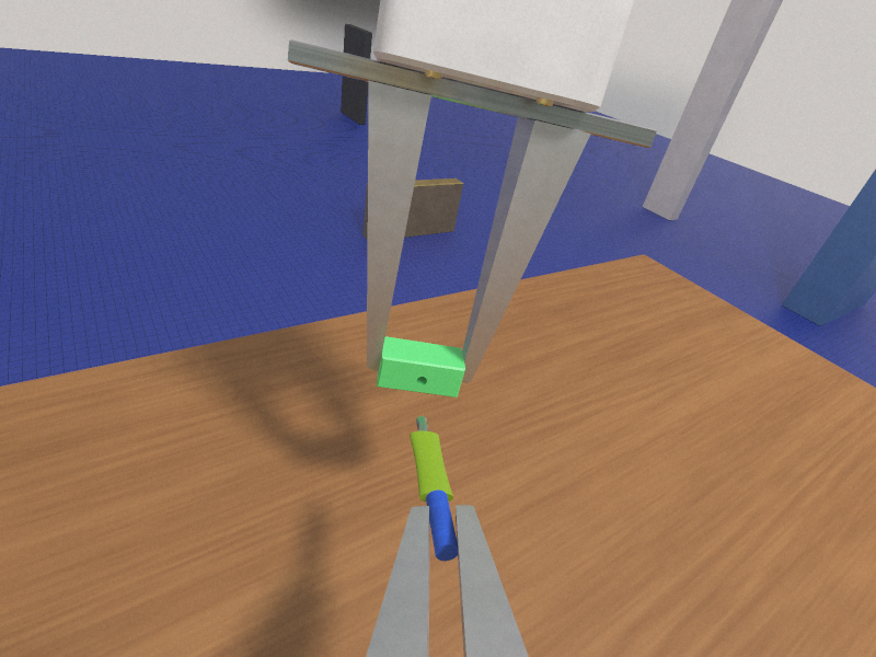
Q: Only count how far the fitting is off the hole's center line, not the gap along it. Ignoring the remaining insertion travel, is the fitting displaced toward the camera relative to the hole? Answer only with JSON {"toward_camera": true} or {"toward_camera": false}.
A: {"toward_camera": false}

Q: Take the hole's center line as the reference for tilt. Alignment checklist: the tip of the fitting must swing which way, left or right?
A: right

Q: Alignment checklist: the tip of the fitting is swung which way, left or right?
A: left

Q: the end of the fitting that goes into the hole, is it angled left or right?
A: left

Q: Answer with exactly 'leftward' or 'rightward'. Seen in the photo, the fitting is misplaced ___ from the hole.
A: leftward
